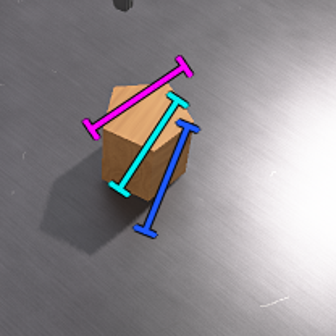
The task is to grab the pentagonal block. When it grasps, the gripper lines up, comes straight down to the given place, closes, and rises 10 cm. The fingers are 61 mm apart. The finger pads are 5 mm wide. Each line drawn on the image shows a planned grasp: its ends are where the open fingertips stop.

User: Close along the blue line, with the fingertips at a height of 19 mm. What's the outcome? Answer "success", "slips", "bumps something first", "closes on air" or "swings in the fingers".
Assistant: slips
